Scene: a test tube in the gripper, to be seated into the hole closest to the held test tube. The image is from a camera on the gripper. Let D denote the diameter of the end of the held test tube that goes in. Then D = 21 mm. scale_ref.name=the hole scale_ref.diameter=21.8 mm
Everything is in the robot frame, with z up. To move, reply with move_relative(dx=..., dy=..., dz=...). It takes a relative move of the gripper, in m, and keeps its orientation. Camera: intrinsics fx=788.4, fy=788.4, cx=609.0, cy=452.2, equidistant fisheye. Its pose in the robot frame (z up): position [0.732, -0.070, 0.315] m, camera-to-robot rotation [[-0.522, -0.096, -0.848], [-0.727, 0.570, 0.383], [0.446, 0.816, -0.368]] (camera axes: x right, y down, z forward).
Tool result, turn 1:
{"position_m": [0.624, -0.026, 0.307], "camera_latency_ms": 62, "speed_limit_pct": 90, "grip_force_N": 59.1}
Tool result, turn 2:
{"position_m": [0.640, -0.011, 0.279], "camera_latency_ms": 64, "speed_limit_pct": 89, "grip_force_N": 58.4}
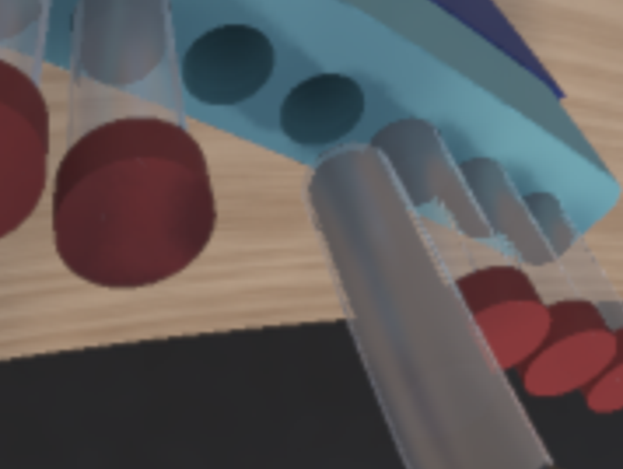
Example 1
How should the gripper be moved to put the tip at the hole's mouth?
move_relative(dx=0.000, dy=-0.001, dz=-0.027)
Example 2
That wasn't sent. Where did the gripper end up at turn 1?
[0.624, -0.026, 0.307]
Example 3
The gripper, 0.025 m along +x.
move_relative(dx=0.025, dy=0.000, dz=0.000)
